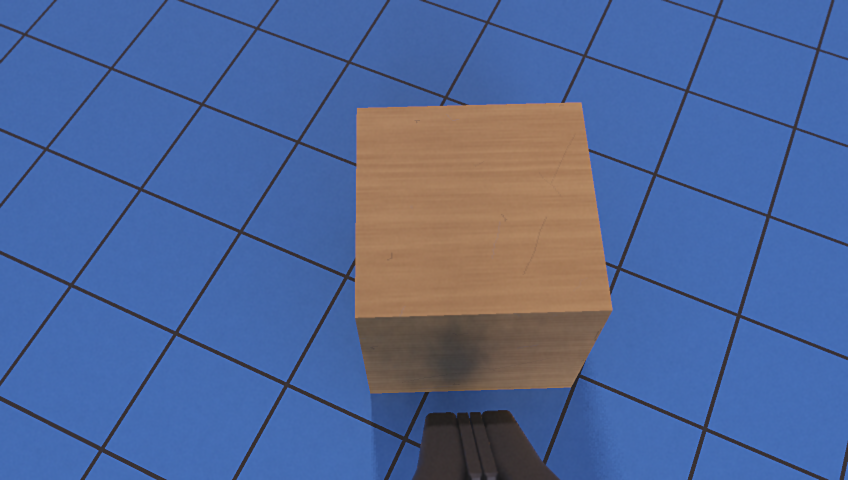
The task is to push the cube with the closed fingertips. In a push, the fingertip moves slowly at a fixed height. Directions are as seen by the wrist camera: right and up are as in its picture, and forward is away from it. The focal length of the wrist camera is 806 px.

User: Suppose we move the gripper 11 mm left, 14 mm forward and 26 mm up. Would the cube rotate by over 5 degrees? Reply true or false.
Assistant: true

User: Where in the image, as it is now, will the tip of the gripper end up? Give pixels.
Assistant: (412, 317)

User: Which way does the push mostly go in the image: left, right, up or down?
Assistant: up

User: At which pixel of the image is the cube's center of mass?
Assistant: (470, 255)

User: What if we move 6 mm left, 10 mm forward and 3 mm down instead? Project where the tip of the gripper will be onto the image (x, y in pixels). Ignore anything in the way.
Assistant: (439, 462)

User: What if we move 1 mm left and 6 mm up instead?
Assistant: (466, 430)

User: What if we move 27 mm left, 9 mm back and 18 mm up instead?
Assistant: (323, 375)
